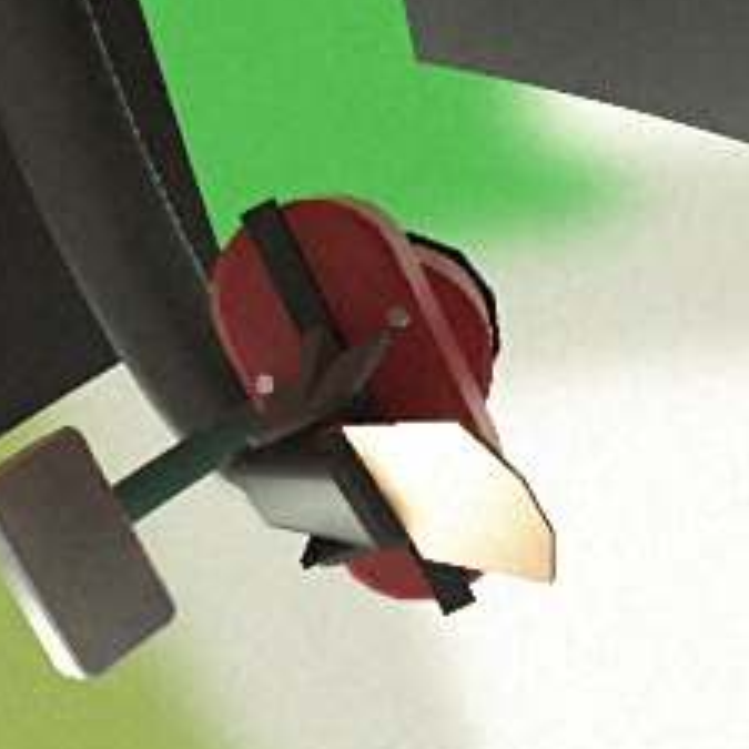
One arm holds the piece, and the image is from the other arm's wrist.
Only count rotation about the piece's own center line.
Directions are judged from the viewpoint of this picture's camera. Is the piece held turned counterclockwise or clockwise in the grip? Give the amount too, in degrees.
Counterclockwise, 5 degrees

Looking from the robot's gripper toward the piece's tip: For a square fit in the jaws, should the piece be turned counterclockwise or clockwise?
Counterclockwise

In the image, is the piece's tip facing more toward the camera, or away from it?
Toward

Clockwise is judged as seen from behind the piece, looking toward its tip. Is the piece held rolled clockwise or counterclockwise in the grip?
Clockwise
